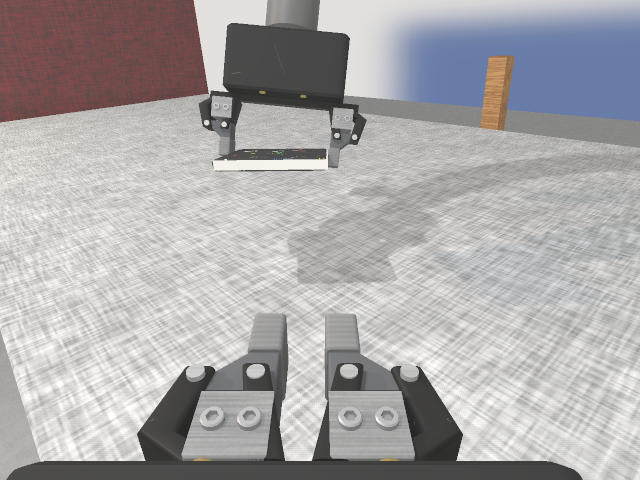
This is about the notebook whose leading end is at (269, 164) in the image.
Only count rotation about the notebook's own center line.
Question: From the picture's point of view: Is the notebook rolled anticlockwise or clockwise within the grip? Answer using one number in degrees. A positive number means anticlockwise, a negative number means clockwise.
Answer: 6
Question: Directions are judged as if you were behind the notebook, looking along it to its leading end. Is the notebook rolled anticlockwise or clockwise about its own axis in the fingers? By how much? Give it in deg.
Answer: clockwise, 6°
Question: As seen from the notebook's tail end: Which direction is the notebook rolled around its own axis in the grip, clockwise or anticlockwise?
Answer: clockwise
